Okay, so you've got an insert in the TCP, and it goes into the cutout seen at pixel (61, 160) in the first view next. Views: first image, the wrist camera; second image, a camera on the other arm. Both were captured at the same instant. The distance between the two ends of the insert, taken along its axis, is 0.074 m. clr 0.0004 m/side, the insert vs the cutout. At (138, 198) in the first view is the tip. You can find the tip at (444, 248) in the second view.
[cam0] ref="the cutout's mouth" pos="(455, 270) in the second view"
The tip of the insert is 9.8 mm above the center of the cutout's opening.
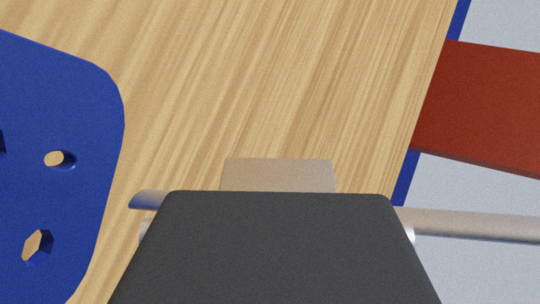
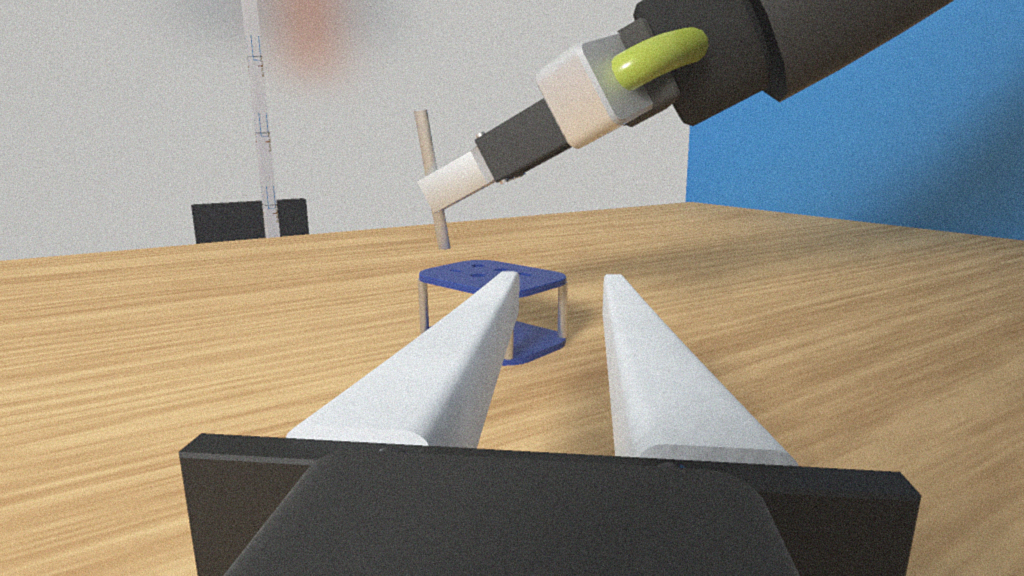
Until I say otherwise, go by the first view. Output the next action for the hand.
Tilt the insert's rear end 11.1° toward the bottom of the picture and 3.4° further from the camera, pivoting on its tip. Roll it 30.8° clockwise, as seen from its rear end. Shift the insert 2.2 mm toward the top of the picture and 13.2 mm nearer to the camera. Then slide it straight in.
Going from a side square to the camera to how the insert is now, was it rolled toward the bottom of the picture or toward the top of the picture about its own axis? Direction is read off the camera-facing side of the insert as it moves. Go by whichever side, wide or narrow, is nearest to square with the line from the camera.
Down
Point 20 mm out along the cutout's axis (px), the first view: (144, 188)
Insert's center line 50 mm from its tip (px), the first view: (382, 218)
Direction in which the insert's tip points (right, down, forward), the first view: [-0.89, -0.03, 0.45]
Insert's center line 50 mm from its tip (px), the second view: (428, 157)
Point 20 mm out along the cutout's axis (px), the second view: (454, 233)
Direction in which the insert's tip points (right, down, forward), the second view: [0.12, 0.91, 0.40]
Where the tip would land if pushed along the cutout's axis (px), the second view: (445, 266)
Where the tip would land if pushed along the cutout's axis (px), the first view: (101, 186)
